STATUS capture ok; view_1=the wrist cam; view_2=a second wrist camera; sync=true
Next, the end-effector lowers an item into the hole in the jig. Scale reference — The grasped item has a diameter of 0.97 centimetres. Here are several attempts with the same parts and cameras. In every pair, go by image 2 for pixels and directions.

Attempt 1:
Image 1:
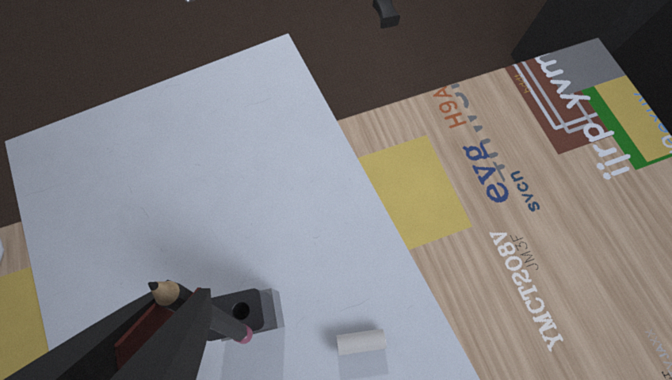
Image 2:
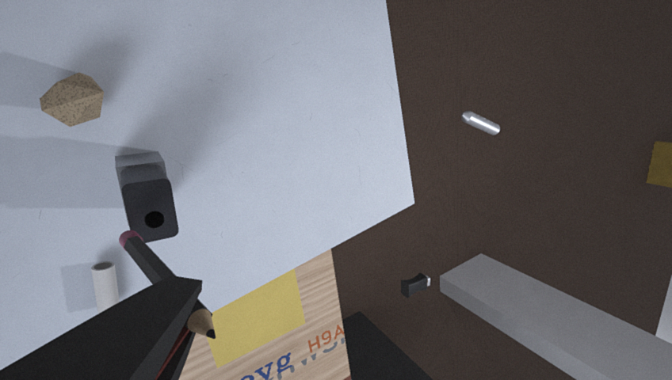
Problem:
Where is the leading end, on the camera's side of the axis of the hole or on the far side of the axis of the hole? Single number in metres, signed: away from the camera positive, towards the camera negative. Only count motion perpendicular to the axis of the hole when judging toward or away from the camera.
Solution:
0.003

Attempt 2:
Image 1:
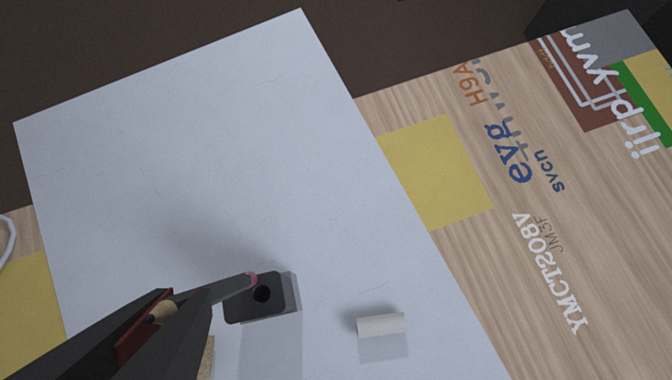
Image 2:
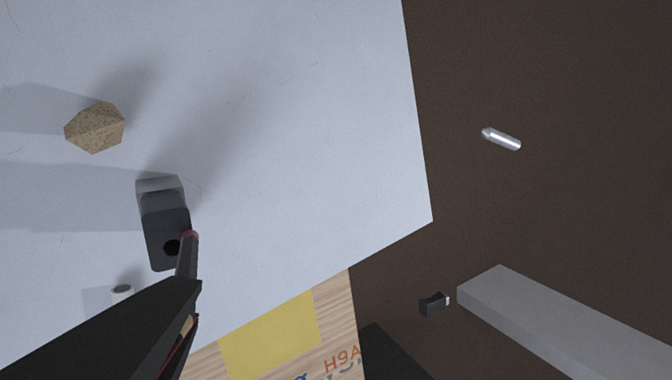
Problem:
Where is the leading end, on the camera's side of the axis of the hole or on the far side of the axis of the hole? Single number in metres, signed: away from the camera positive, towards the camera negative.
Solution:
-0.004

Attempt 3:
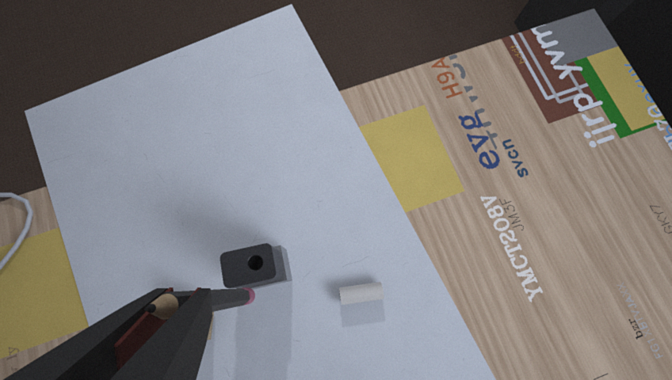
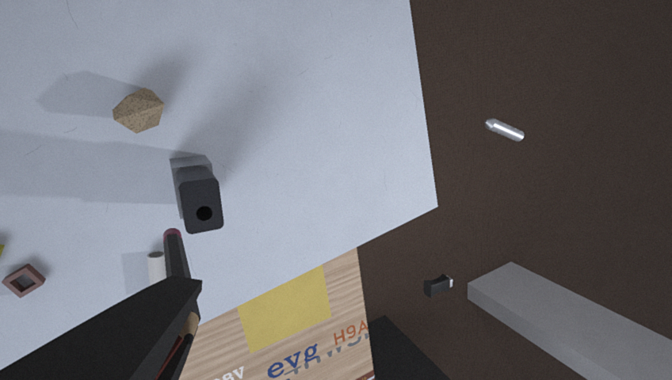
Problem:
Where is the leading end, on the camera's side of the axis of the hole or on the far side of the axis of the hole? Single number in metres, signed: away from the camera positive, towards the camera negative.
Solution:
-0.003

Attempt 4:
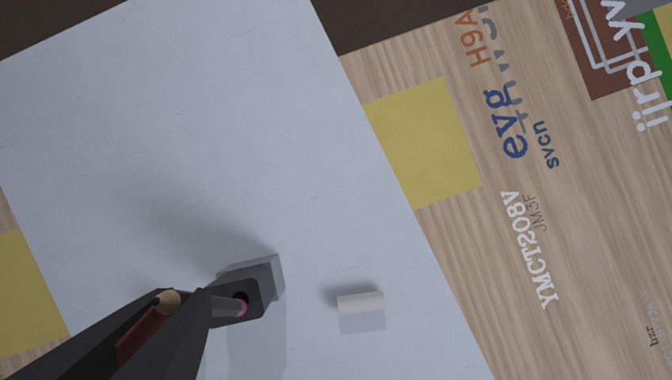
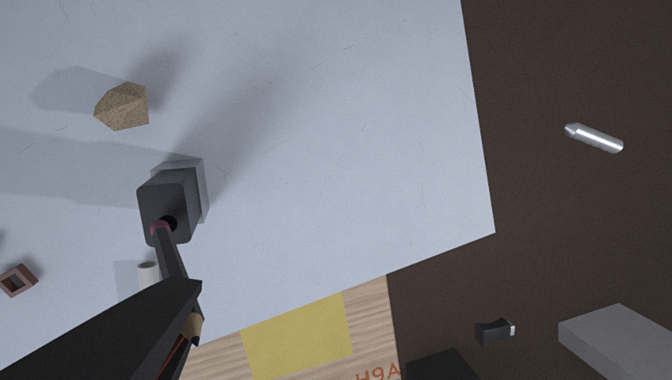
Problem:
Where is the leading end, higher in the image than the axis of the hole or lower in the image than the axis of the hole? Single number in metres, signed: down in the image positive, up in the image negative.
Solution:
0.000

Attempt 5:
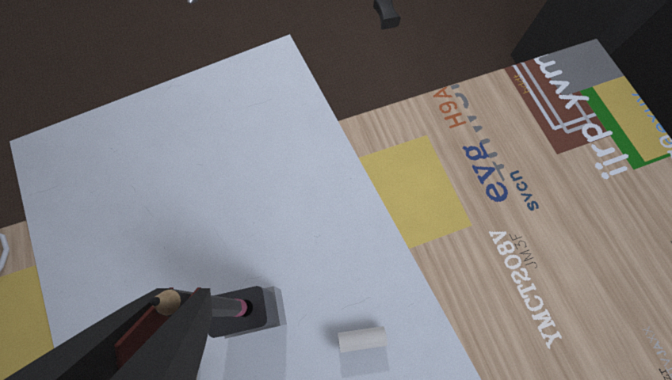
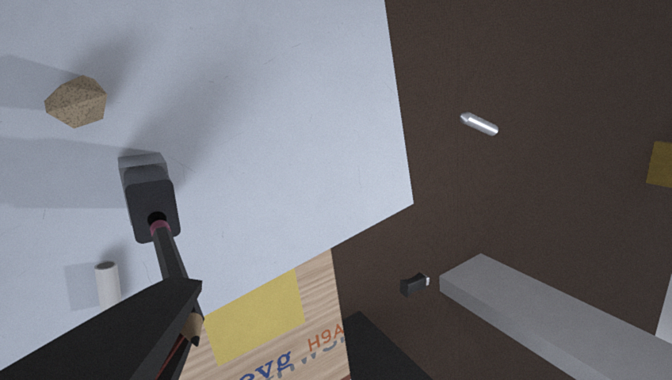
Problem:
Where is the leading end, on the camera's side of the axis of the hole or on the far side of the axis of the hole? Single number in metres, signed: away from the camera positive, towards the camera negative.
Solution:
0.000

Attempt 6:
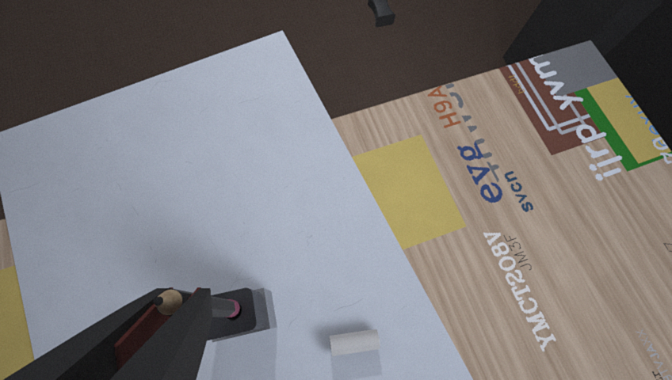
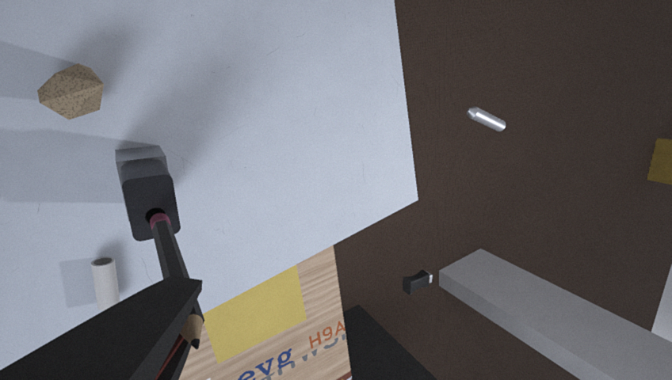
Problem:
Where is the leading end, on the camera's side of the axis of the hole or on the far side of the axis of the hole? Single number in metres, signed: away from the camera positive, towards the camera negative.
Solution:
0.001
